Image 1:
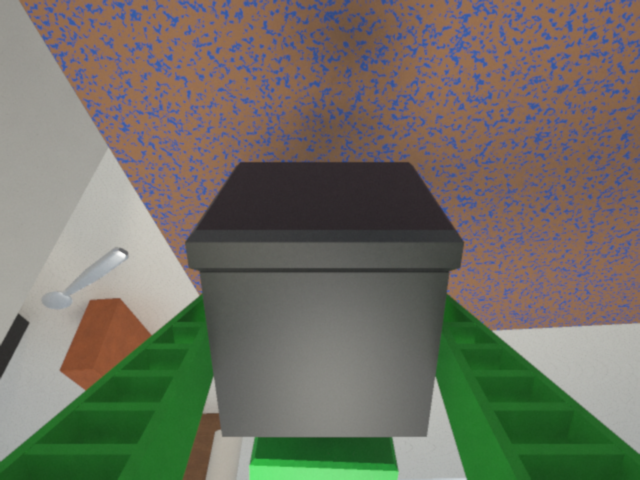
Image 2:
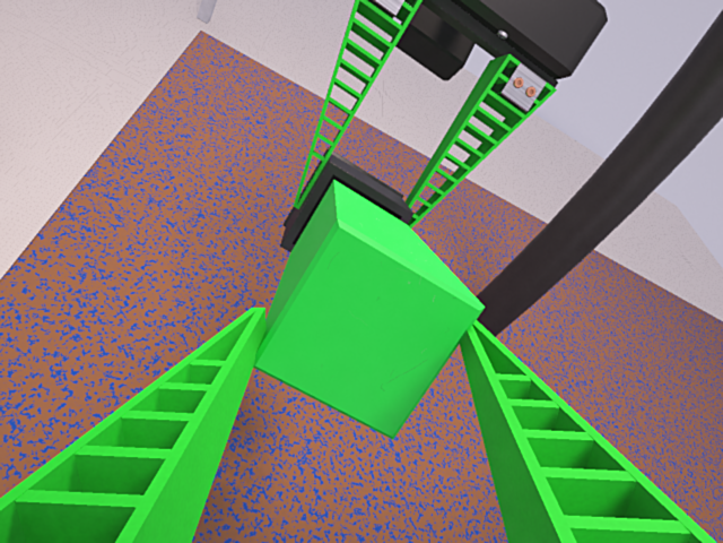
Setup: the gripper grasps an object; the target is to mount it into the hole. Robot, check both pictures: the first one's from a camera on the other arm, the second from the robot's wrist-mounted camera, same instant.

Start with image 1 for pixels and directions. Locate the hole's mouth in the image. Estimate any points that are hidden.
(324,368)

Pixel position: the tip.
(324,410)

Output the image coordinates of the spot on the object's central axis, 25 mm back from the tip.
(320,470)

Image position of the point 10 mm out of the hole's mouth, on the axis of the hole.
(324,394)

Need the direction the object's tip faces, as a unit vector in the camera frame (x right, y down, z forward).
[0.05, -0.93, -0.37]

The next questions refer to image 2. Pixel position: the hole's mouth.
(347,230)

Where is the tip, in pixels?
(348,238)

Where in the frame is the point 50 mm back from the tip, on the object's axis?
(353,263)

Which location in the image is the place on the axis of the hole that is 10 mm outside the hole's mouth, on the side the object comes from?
(348,235)

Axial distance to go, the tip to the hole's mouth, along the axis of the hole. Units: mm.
16.8 mm

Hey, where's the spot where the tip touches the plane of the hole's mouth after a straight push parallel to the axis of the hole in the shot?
(347,230)

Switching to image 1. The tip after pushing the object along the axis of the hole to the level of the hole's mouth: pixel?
(324,368)

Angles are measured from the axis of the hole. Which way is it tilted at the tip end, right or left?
right

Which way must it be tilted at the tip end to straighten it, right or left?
left

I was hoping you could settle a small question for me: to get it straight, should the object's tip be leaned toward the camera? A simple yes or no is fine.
Yes

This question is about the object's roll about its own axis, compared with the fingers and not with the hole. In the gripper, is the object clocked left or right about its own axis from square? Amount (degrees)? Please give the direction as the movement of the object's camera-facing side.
Right, 29 deg

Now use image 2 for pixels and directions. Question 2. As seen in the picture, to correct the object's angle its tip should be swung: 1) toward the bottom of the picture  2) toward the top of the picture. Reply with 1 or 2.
2

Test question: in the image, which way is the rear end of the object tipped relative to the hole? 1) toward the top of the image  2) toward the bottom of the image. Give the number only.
1
